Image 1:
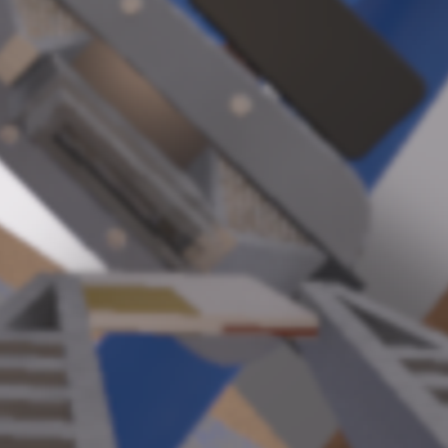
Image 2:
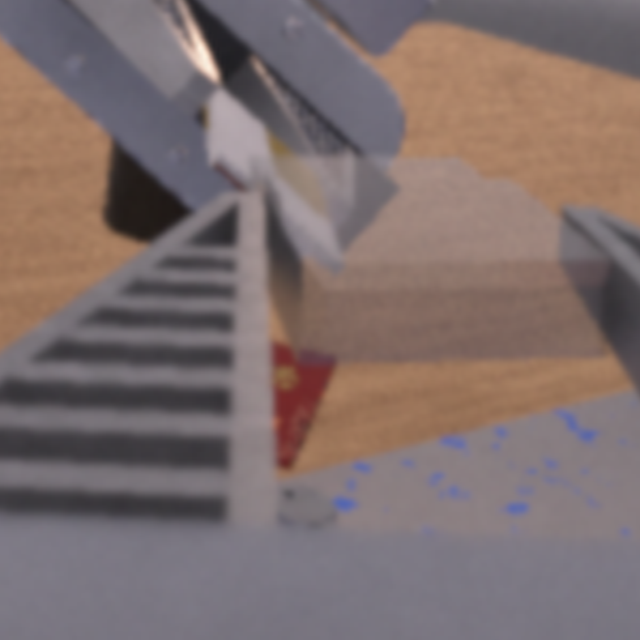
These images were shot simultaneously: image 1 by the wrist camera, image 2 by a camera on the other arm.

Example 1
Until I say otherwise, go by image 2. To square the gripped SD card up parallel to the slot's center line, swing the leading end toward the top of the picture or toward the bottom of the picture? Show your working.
Leading end at (278, 216)
30 mm back along its center line: (259, 134)
If it were straight, that would be at (246, 157)
The difference has a component of 22.4 px toward the top of the picture
At about 6.16 px/mm, that's 22.4 / 6.16 = 3.6 mm
Its tail end leans asin(3.6 / 30) = 7° that way, so its leading end points toward the bottom of the picture
Answer: Up
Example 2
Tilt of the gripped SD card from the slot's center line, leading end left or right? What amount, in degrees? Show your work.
Leading end at (278, 216)
30 mm back along its center line: (259, 134)
If it were straight, that would be at (246, 157)
The difference has a component of 13.0 px right
At about 6.15 px/mm, that's 13.0 / 6.15 = 2.1 mm
Its tail end leans asin(2.1 / 30) = 4° that way, so its leading end points left
Answer: 4 degrees left
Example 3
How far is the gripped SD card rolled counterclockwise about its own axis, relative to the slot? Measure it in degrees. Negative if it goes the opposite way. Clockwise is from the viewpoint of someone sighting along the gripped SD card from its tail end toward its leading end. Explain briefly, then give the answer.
Across its leading end, its midline runs from (273, 221) to (283, 211)
Matched to the slot, that would run from (278, 223) to (279, 209)
So it's rolled about 41° counterclockwise
Answer: 41
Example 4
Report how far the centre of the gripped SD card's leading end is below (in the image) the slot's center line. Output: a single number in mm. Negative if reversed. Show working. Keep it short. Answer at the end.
Leading end at (278, 216), slot at (354, 181)
Gap along the axis ≈ 2.0 mm
Pushed straight in, it lands at (281, 221)
Its miss has a component of 36.3 px toward the bottom of the picture
Scale that way ≈ 7.31 px/mm
Offset = 36.3 / 7.31 = 5.0 mm
Answer: 5.0
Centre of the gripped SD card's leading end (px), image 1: (155, 281)
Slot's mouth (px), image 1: (127, 194)
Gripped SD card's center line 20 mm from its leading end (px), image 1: (183, 305)
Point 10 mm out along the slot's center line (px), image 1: (135, 211)
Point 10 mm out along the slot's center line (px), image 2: (337, 161)
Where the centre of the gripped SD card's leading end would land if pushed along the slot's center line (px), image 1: (154, 277)
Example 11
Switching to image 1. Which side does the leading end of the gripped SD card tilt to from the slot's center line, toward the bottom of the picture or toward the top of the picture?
Down
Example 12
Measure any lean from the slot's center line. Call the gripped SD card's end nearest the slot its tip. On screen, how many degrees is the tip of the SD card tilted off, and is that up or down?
8°, down
